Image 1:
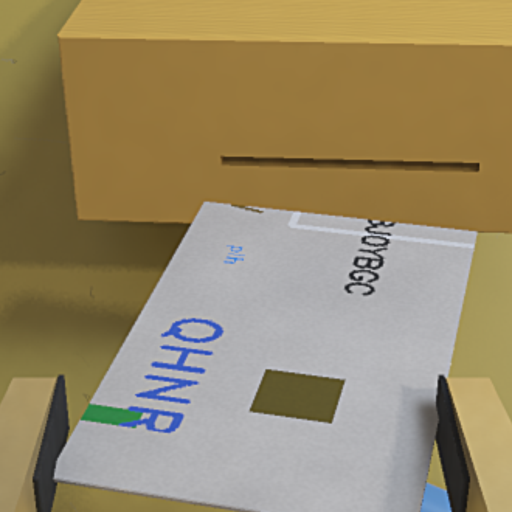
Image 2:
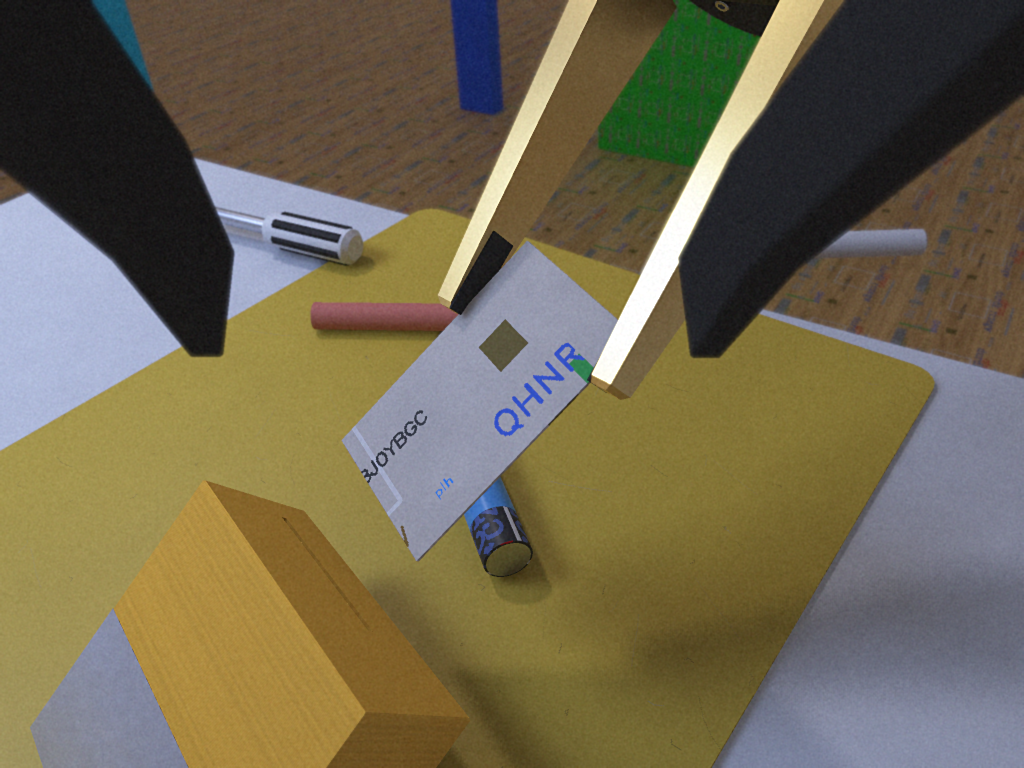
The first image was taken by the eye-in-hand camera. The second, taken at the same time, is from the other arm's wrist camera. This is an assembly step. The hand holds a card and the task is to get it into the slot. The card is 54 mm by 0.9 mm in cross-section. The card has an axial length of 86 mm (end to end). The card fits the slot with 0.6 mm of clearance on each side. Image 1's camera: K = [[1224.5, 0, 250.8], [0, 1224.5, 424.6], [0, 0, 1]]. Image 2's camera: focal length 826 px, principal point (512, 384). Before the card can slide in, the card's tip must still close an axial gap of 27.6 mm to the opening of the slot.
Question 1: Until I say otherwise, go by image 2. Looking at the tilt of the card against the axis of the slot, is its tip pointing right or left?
left

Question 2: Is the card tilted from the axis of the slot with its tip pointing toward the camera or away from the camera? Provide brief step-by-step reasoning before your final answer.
If it were straight, the card would be seen about 76° from end-on
It's seen about 73° from end-on
Its tail end leans 76 - 73 = 3° toward the camera, so its tip points away from the camera
Answer: away

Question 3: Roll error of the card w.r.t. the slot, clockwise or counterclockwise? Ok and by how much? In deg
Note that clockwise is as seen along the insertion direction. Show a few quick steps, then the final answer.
Across its tip, its midline runs from (343, 443) to (414, 558)
Matched to the slot, that would run from (343, 443) to (415, 558)
So it's rolled about 1° clockwise
Answer: clockwise, 1 deg

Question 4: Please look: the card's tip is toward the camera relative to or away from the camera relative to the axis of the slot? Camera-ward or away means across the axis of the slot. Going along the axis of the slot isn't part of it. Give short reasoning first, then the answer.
Image 2: tip at (376, 497), slot at (324, 570)
Image 1: tip at (338, 217), slot at (348, 164)
Let g be the gap along the axis, d the offset away from image 2's camera, and s the offset to the right in image 2
s ≈ 0.2 mm
In image 2 it looks 25.5 mm out along the axis: 0.94 g + 0.34 d = 25.5
In image 1 it looks -1.2 mm across the axis (right is positive): 0.72 d - 0.7 s = -1.2
Solving: g = 27.7 mm, d = -1.5 mm
Answer: toward
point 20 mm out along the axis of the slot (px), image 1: (345, 205)
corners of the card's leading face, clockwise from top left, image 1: (211, 201), (469, 230), (469, 234), (211, 205)
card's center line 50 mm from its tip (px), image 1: (281, 363)
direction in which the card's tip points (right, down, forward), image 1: [0.24, -0.61, 0.76]
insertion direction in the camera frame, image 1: [0.10, -0.58, 0.81]
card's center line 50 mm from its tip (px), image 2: (492, 375)
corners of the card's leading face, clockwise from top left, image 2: (342, 443), (344, 444), (415, 558), (413, 557)
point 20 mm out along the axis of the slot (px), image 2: (362, 516)
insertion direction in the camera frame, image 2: [-0.58, 0.81, 0.04]
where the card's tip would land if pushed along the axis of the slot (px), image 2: (323, 572)
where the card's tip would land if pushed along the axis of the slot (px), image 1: (343, 160)
